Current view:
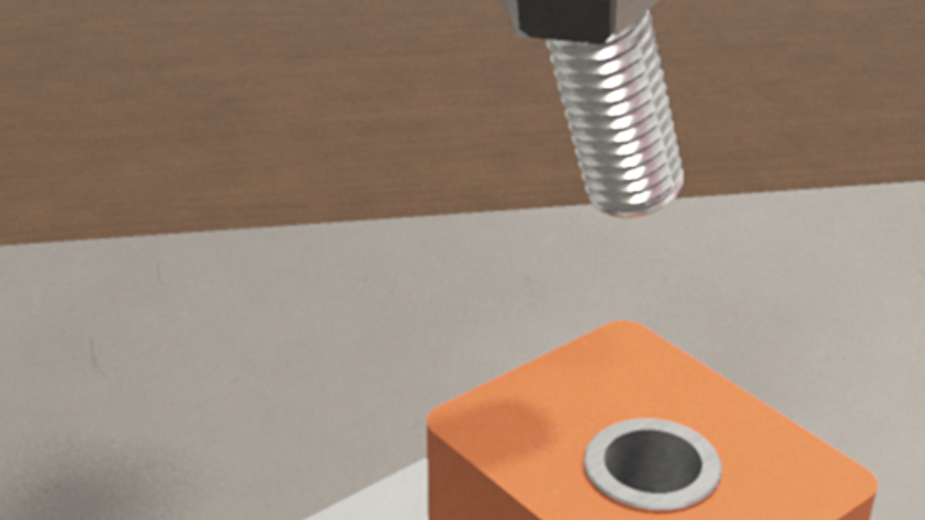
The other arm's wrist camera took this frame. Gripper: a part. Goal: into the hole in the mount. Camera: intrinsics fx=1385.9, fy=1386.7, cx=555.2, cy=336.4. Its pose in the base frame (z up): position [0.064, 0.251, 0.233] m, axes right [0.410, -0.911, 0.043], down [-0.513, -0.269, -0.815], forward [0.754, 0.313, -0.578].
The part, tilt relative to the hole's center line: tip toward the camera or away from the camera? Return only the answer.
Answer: Away
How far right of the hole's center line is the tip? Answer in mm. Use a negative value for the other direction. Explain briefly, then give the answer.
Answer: Tip at [635, 186], hole at [653, 460]
Gap along the axis ≈ 42.9 mm
Pushed straight in, it lands at [617, 396]
Its miss has a component of 41.5 px left
Scale that way ≈ 5.74 px/mm
Offset = 41.5 / 5.74 = 7.2 mm
Answer: -7.2
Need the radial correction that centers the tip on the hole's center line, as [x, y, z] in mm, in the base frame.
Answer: [-13.5, -12.0, 0.0]
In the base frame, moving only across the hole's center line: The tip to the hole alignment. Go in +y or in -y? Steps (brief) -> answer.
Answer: Move right ≈ 7.2 mm, along [0.31, -0.95, 0.00]
Move away from the camera ≈ -16.6 mm, along [0.95, 0.31, 0.00]
y: 7.2 × -0.95 + -16.6 × 0.31 = -12.0 mm
Answer: -y
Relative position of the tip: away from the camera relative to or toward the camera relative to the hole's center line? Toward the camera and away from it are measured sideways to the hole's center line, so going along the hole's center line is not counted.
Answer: Away
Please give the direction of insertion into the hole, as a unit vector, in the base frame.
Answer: [0.00, 0.00, -1.00]
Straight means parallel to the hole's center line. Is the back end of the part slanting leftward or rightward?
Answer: It slants leftward.
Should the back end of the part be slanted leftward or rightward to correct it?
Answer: It should be slanted rightward.
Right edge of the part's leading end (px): [680, 183]
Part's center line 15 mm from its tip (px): [618, 115]
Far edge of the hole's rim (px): [655, 429]
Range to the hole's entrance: 23.6 cm
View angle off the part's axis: 49°
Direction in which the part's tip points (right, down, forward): [0.22, 0.66, 0.72]
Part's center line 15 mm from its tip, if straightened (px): [643, 102]
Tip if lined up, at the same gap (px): [676, 244]
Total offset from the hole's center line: 18.1 mm
